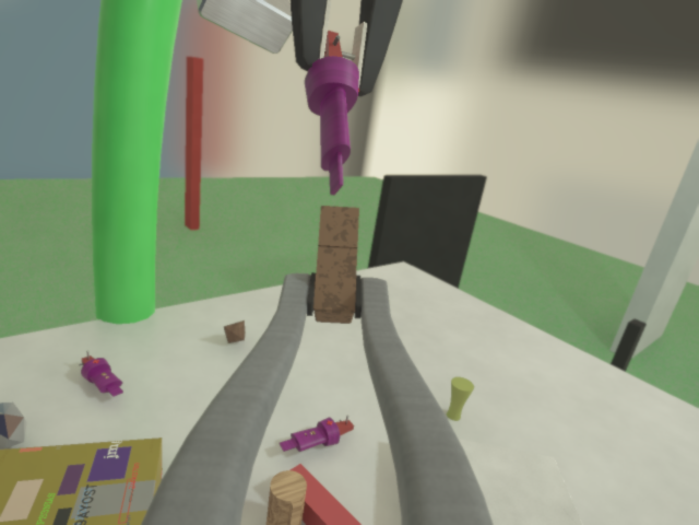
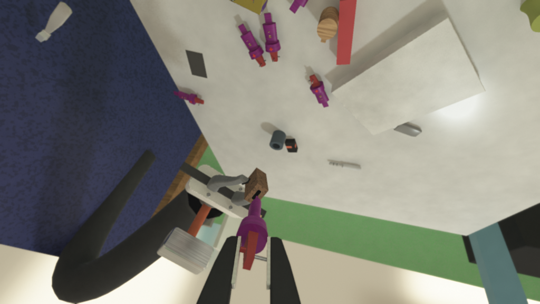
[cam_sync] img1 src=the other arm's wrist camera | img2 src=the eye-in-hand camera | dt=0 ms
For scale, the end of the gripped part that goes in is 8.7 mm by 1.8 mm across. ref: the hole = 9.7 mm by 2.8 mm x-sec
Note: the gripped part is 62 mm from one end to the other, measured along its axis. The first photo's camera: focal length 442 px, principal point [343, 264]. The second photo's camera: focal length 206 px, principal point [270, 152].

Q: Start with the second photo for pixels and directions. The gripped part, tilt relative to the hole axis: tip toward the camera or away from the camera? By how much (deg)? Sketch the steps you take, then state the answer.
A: If it were straight, the gripped part would be seen about 33° from end-on
It's seen about 30° from end-on
Its tail end leans 33 - 30 = 3° toward the camera, so its tip points away from the camera
Final answer: Away, 3 deg
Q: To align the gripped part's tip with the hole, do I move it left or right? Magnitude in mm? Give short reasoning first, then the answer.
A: Tip at [255, 200], hole at [256, 194]
Gap along the axis ≈ 10.5 mm
Pushed straight in, it lands at [255, 193]
Its miss has a component of 0.7 px left
Scale that way ≈ 1.21 px/mm
Offset = 0.7 / 1.21 = 0.6 mm
Final answer: Right, 0.6 mm
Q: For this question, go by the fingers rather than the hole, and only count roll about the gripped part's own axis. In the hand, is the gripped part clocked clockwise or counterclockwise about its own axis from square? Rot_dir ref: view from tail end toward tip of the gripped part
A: Clockwise
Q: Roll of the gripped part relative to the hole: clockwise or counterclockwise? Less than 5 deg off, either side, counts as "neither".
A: Counterclockwise
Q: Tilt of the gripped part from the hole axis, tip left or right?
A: Right
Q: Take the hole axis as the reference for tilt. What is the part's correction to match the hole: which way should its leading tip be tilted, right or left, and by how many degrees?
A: Left, 4 degrees
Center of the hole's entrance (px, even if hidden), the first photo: [339, 218]
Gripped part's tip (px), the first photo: [336, 190]
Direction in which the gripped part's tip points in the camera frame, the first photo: [0.05, 0.95, -0.29]
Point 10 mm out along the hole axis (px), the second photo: [256, 201]
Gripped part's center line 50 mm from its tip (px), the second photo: [250, 246]
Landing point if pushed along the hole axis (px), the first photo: [334, 219]
